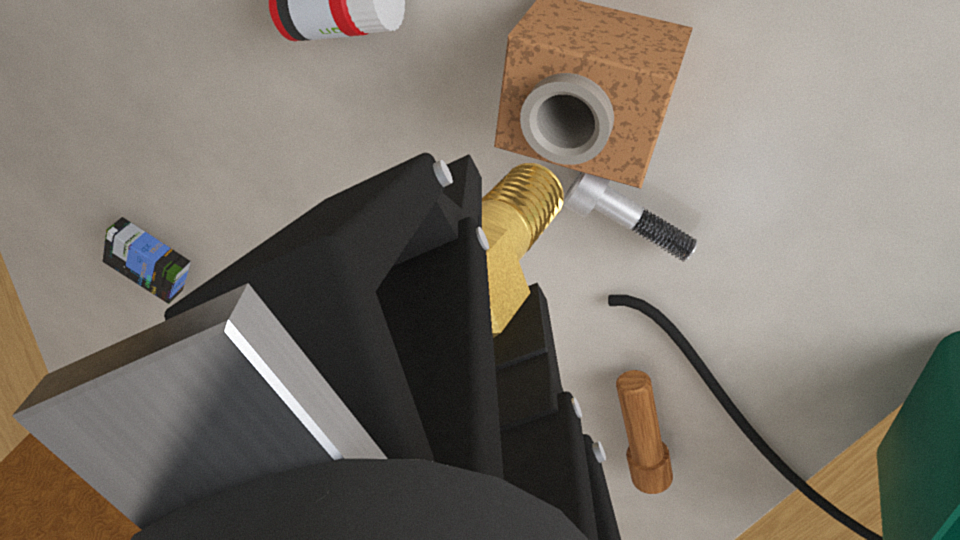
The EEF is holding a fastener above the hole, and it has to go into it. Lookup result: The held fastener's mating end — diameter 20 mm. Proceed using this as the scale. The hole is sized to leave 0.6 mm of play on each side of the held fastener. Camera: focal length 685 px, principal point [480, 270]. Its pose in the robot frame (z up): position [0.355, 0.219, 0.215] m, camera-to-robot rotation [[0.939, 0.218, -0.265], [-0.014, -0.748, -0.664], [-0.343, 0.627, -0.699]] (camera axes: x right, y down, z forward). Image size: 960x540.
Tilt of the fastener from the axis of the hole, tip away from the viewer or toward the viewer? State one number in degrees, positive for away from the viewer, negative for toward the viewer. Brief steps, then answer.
If it were straight, the fastener would be seen about 38° from end-on
It's seen about 36° from end-on
Its tail end leans 38 - 36 = 2° toward the viewer, so its tip points away from the viewer
Final answer: 2

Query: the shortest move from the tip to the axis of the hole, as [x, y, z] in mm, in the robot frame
[-2.0, -0.2, 0.0]

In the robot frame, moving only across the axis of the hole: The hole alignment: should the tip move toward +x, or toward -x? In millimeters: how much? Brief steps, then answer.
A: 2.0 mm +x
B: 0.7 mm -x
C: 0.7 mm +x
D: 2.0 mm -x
Move to the right ≈ -1.8 mm, along [0.93, -0.36, 0.00]
Move away from the viewer ≈ 0.9 mm, along [-0.36, -0.93, 0.00]
x: -1.8 × 0.93 + 0.9 × -0.36 = -2.0 mm
Final answer: D

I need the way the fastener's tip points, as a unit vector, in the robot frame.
[0.12, -0.10, -0.99]

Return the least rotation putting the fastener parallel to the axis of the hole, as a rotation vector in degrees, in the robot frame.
[6, 7, 0]

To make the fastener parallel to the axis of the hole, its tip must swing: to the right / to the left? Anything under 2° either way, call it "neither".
Left
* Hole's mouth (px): [564, 124]
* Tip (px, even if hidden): [534, 191]
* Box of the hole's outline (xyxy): [535, 97, 593, 151]
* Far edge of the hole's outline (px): [552, 147]
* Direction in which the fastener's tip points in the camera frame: [0.45, -0.52, 0.72]
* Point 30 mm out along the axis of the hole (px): [539, 169]
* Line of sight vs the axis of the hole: 32°
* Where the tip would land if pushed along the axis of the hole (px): [569, 125]
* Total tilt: 9°
